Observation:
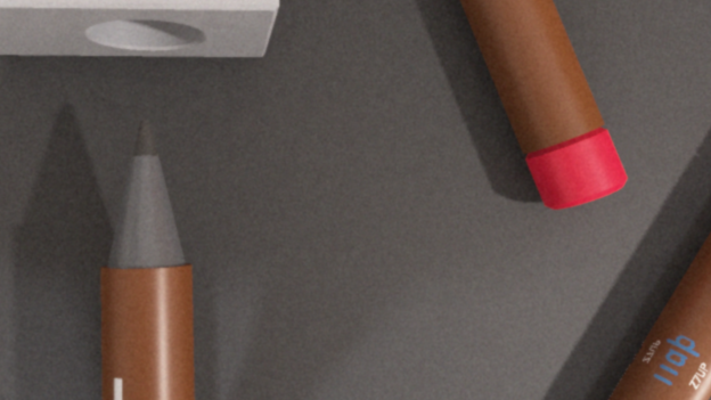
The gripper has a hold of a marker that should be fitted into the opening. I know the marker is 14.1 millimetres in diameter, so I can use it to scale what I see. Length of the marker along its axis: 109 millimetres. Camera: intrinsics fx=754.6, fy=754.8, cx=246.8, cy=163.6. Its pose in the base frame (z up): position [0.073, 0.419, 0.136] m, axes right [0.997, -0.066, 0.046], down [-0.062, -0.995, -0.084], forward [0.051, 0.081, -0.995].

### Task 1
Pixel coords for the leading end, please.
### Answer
(144, 121)
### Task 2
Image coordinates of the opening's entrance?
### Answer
(146, 36)
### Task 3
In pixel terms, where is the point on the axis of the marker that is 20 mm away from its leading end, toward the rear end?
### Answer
(146, 248)
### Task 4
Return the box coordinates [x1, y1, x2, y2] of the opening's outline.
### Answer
[88, 20, 203, 49]
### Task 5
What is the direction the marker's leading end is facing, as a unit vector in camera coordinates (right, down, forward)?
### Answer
[-0.02, -1.00, 0.06]
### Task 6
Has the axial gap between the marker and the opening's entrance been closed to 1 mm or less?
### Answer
No
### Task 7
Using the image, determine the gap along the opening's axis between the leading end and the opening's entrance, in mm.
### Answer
14
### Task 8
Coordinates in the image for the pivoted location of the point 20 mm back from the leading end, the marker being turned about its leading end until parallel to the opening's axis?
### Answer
(143, 248)
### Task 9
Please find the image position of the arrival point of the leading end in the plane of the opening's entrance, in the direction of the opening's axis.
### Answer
(145, 35)
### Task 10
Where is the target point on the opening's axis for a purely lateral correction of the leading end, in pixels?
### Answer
(145, 121)
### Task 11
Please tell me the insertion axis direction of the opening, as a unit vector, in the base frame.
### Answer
[0.07, 1.00, 0.00]
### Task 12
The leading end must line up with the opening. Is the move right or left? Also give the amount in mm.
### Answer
0 mm
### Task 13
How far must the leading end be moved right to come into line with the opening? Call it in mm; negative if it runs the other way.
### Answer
0
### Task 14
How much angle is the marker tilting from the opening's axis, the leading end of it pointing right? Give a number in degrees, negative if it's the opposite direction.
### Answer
-1
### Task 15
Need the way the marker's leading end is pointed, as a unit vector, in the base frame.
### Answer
[0.04, 1.00, 0.02]
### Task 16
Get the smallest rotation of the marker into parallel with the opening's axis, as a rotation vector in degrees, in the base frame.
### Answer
[-1, 0, -1]
